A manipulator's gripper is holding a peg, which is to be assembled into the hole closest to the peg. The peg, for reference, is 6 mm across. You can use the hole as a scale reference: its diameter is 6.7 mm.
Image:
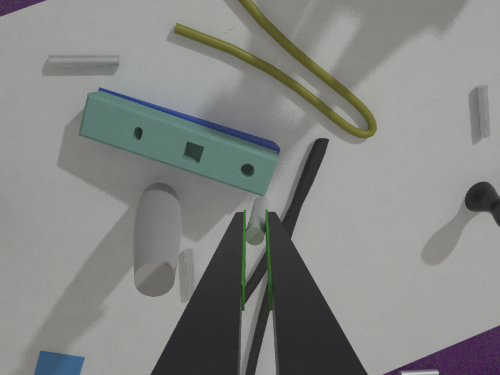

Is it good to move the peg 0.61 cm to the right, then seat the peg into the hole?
Not yet. That move goes the wrong way. Tilt the peg's back end 5 deg to the right, pivoting on its tip. Move the peg 0.61 cm to the left. Then push it straight in.
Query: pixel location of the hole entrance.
(247, 170)
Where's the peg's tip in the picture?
(261, 203)
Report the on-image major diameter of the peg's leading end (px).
16
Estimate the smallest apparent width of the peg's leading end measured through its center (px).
15
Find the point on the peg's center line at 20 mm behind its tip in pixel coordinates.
(257, 222)
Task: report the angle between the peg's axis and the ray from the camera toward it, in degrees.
18
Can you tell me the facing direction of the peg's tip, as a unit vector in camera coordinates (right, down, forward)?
[0.09, -0.27, 0.96]
